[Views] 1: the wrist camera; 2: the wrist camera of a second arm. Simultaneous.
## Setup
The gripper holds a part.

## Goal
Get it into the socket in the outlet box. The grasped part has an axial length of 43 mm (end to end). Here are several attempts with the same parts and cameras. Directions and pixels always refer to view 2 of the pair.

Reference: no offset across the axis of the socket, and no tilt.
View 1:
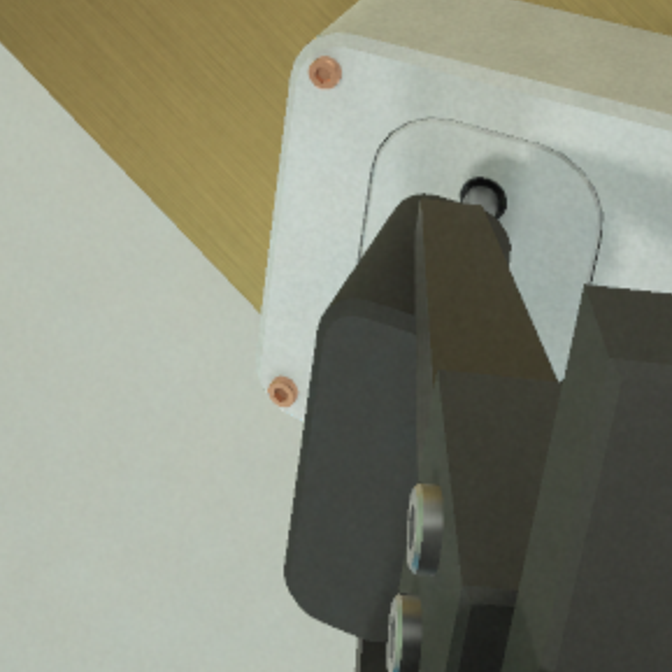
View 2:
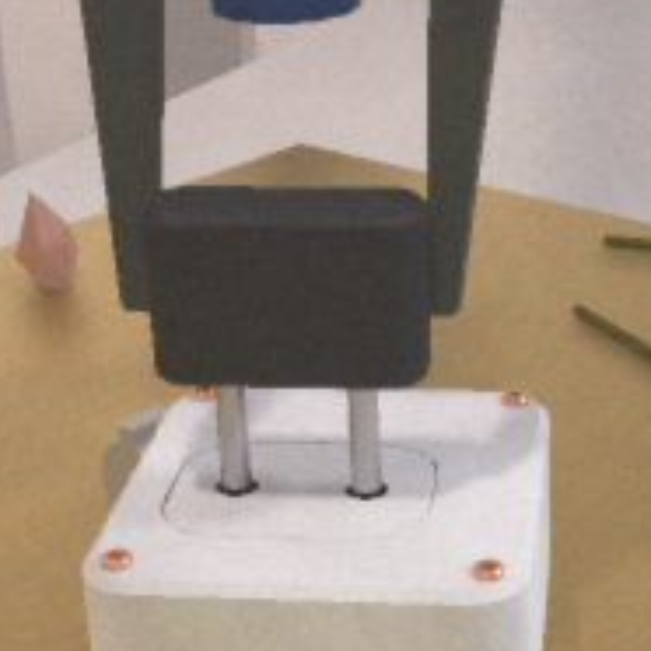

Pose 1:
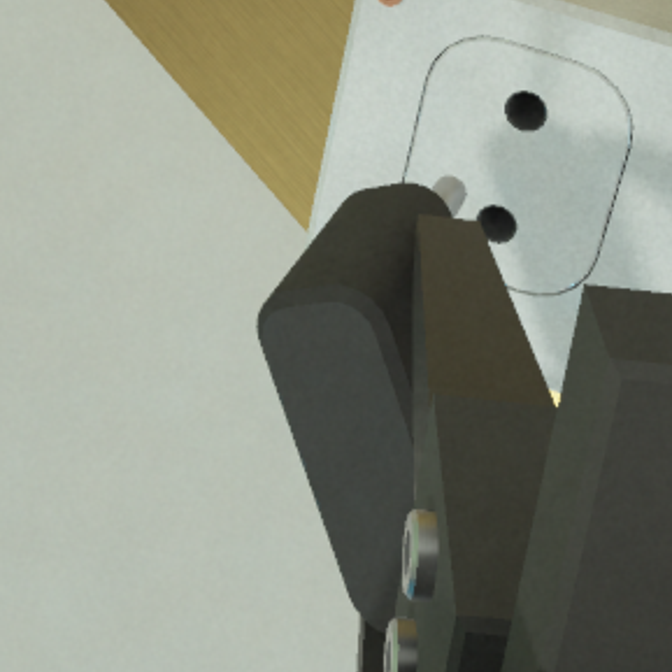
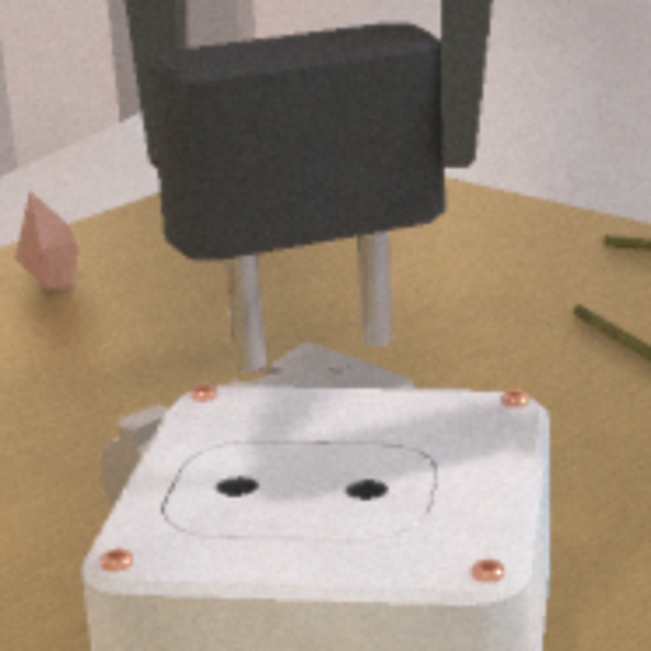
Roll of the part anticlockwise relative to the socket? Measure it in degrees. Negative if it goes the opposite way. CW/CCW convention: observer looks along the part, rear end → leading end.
31
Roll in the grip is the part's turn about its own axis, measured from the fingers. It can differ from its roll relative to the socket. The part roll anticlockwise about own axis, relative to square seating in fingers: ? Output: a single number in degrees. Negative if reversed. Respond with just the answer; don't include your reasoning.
27
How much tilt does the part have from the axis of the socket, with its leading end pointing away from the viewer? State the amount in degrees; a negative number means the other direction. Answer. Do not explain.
0
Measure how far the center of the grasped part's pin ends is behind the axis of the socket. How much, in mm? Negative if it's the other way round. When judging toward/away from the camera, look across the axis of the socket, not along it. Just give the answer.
-0.4
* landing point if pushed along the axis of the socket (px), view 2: (322, 488)
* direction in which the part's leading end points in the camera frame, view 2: [0.02, 0.89, 0.45]

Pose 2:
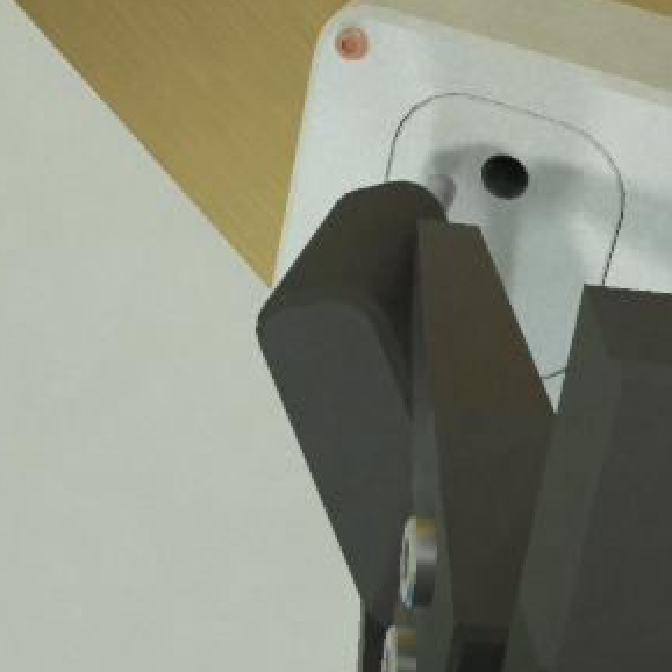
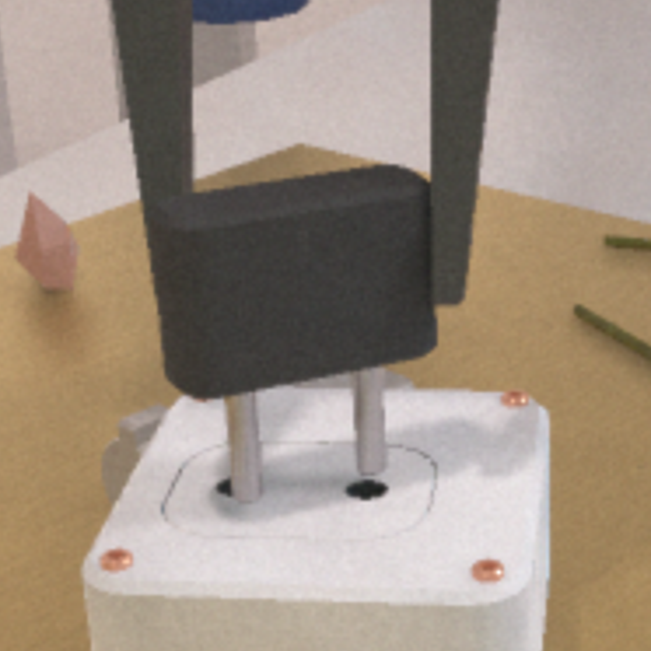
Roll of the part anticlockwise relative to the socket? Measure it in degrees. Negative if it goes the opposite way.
32
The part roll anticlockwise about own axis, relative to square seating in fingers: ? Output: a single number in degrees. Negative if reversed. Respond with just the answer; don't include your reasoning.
29
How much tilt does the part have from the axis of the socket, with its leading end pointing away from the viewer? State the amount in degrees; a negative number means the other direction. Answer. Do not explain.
-2
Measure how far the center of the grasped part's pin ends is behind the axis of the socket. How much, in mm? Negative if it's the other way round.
-2.7
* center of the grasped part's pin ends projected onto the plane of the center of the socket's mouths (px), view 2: (311, 496)
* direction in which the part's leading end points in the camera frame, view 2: [0.03, 0.91, 0.41]
